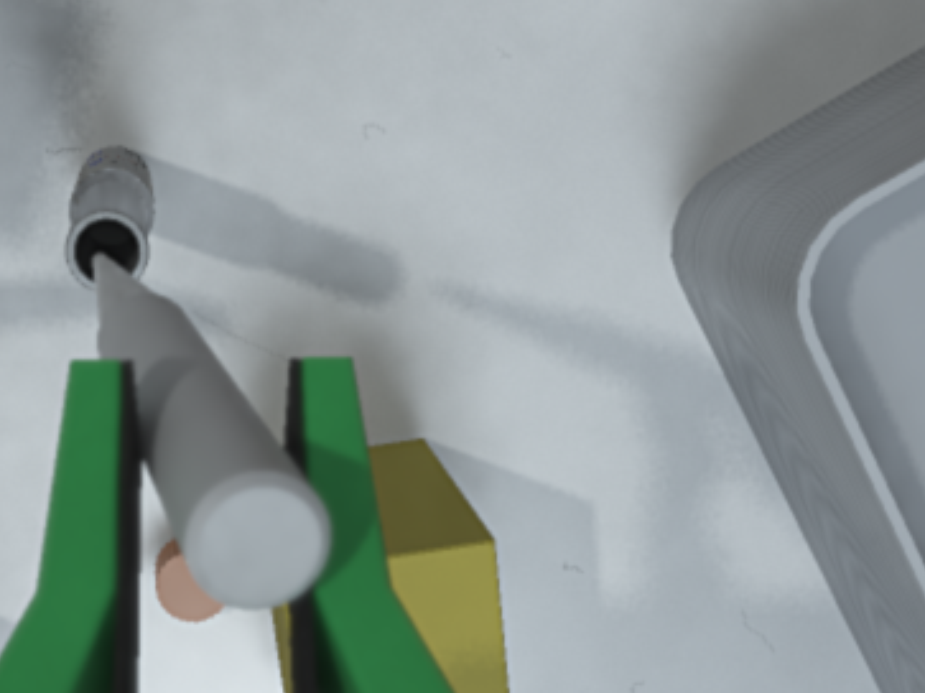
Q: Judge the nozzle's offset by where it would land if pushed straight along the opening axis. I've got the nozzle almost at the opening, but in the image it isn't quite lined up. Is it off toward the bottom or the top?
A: top

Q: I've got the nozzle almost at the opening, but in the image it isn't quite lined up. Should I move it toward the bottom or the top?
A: bottom

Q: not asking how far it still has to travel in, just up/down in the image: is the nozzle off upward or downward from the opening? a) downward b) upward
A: b

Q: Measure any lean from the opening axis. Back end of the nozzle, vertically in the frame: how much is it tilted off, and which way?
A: 2°, down

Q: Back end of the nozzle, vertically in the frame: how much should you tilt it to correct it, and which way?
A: 2°, up

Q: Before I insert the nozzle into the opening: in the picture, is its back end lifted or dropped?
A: Dropped

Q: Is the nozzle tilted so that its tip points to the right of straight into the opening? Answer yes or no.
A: no

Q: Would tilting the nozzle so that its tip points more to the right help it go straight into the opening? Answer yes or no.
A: yes

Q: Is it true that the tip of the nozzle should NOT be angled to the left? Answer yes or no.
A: yes
